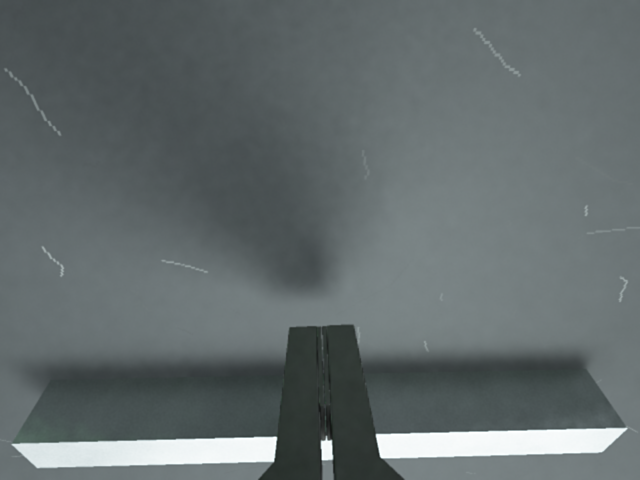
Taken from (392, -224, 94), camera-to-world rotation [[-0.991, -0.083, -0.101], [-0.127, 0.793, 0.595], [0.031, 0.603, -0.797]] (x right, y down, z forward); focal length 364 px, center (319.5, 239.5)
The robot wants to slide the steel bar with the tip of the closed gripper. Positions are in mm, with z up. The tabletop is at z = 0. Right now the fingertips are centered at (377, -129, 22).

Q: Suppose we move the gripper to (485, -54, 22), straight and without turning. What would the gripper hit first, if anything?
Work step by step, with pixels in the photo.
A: Path of the gripper's tip: (322, 345) to (39, 444)
Height above the table: 22 mm to 22 mm
After 85 mm, a finger hits the steel bar at (102, 441).
Answer: The steel bar

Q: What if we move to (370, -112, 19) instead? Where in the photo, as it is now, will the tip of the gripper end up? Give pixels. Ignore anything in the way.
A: (335, 369)

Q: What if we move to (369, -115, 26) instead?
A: (342, 383)
